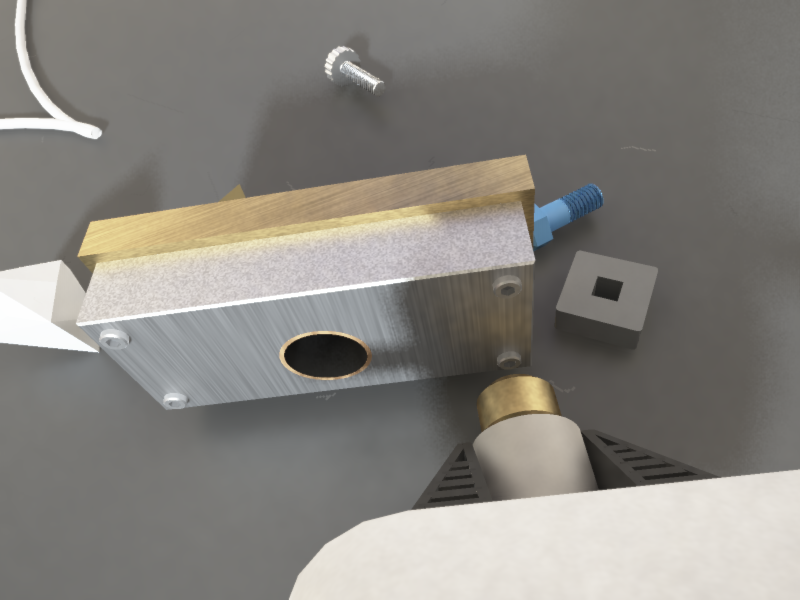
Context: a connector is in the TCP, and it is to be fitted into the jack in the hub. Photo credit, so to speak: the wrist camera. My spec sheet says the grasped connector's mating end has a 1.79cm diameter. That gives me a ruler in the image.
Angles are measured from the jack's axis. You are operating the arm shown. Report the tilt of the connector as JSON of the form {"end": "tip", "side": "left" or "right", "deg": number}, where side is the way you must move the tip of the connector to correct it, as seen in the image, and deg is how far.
{"end": "tip", "side": "right", "deg": 2}
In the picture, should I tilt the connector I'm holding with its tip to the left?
No
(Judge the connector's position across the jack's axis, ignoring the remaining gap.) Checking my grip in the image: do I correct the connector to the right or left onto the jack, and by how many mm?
Left, 42.0 mm
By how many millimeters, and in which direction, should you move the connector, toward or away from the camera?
10.7 mm toward the camera
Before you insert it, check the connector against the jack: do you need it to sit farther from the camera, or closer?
Closer
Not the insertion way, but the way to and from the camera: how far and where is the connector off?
10.7 mm too far from the camera
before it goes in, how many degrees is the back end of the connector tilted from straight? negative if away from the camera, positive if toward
+6°
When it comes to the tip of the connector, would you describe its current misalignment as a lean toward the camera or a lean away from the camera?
Away
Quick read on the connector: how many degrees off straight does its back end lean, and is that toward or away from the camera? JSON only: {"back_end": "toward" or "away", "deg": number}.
{"back_end": "toward", "deg": 6}
